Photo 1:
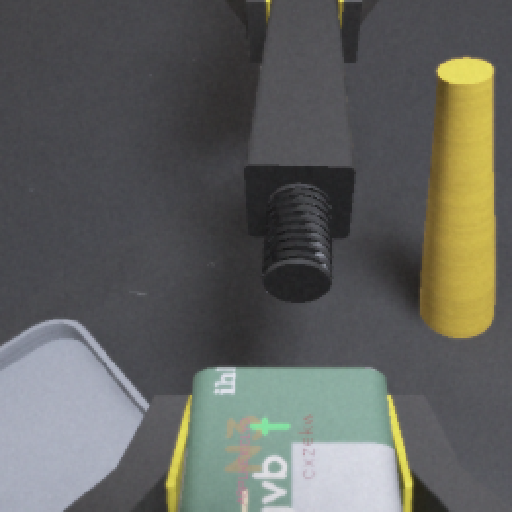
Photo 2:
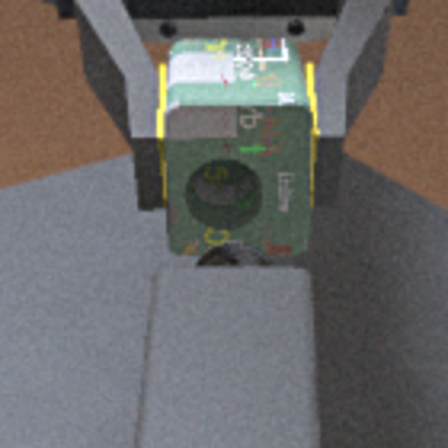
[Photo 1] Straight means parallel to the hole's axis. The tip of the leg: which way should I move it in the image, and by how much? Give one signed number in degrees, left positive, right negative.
-2°
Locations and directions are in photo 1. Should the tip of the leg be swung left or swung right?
It should be swung right.
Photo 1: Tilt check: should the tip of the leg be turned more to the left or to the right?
right
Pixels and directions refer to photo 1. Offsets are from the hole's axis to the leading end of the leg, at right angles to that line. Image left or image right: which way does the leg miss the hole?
Image left
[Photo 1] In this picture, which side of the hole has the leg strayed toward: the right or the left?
It has strayed toward the left.
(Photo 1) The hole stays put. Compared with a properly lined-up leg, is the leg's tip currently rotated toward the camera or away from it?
The tip is rotated 4° away from the camera.
